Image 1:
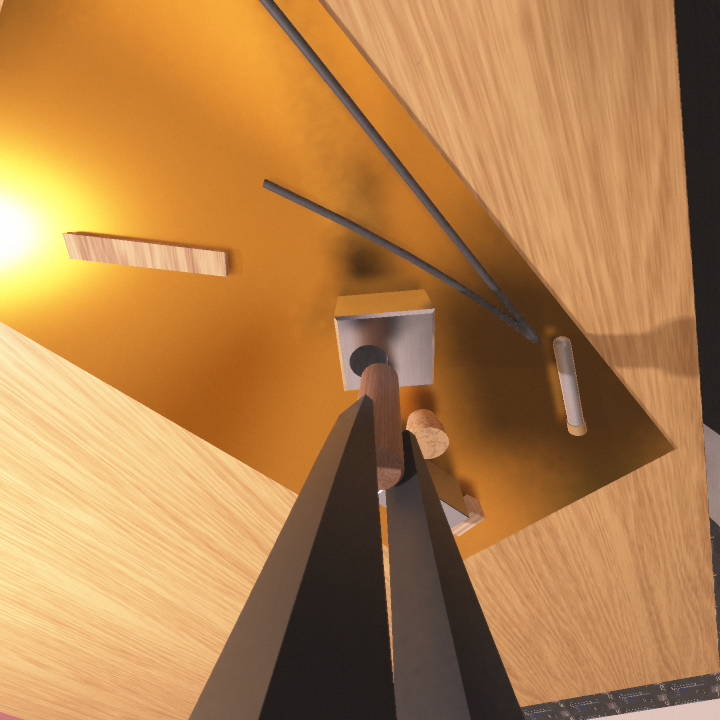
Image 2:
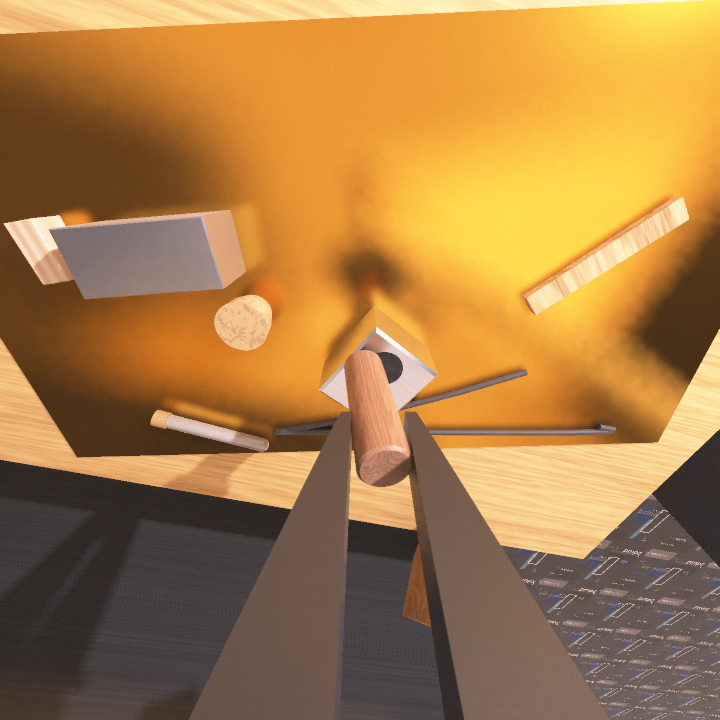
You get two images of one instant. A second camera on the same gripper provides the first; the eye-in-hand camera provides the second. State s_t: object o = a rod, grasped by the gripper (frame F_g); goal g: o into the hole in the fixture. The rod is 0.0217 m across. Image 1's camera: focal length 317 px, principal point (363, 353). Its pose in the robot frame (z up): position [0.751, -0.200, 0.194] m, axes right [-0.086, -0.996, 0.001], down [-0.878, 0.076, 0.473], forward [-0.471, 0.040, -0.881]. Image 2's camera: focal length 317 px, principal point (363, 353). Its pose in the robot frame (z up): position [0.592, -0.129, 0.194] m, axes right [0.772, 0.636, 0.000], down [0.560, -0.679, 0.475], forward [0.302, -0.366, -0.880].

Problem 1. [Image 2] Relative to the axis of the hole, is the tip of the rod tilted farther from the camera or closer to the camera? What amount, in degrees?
1° closer

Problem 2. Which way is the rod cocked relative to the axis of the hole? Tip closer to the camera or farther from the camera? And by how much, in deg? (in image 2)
1° closer

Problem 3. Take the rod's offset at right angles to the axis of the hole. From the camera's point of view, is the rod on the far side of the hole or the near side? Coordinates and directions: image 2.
The near side

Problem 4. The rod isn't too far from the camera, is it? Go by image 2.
No, it isn't.
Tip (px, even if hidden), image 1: (379, 379)
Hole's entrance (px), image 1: (368, 362)
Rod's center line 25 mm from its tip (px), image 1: (378, 401)
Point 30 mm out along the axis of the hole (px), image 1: (369, 392)
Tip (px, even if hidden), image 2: (363, 365)
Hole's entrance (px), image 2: (383, 368)
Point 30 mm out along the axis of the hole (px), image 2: (387, 400)
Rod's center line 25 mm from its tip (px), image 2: (368, 391)
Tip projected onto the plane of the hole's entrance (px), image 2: (363, 364)
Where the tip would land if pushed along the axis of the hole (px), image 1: (379, 377)

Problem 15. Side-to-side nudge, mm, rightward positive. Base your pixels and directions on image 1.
-5.8 mm

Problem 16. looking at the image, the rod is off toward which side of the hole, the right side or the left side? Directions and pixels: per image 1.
the right side
